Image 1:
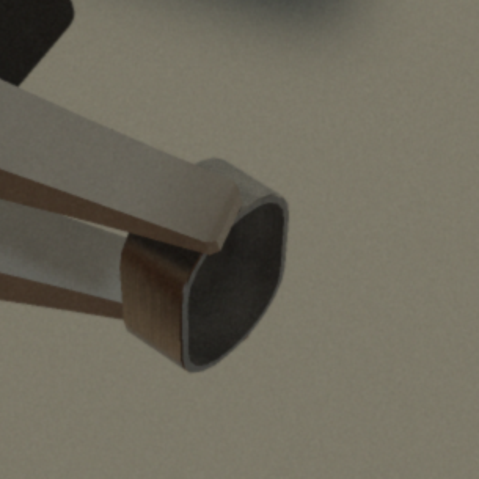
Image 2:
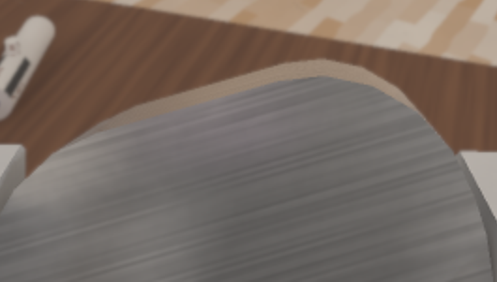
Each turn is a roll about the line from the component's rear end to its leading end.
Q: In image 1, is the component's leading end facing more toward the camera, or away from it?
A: toward

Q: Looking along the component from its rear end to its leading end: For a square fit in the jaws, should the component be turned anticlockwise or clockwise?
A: clockwise

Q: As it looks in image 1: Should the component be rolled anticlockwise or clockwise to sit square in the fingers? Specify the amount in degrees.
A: 17 deg anticlockwise

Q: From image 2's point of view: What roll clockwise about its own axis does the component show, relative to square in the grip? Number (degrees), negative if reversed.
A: -17
